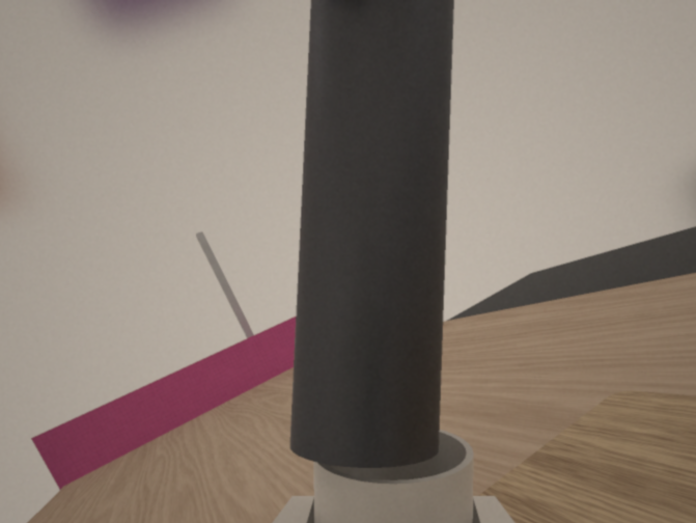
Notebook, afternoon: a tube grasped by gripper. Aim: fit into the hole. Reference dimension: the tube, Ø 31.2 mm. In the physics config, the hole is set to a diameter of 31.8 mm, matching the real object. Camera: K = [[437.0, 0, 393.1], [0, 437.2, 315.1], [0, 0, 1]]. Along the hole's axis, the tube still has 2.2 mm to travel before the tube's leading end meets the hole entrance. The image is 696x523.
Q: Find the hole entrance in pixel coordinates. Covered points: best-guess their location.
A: (393, 448)
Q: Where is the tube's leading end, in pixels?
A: (365, 445)
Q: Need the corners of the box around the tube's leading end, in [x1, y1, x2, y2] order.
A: [290, 428, 438, 467]
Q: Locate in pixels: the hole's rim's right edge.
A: (464, 447)
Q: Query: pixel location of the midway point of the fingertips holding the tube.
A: (382, 43)
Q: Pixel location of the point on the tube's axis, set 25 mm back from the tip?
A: (369, 327)
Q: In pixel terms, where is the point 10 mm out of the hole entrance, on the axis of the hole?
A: (393, 403)
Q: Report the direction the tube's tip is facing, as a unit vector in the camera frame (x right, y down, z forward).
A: [-0.04, 1.00, -0.04]
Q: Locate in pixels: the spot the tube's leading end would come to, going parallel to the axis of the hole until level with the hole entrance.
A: (365, 454)
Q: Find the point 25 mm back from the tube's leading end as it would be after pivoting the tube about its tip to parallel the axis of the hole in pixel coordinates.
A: (364, 327)
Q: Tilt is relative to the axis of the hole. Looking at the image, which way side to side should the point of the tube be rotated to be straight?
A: Right
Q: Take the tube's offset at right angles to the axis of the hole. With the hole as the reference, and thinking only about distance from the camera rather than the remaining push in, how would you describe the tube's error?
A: Closer to the camera than the target
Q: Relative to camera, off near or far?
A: Near
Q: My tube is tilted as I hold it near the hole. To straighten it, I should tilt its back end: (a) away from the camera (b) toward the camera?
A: b
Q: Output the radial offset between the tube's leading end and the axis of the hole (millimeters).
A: 7
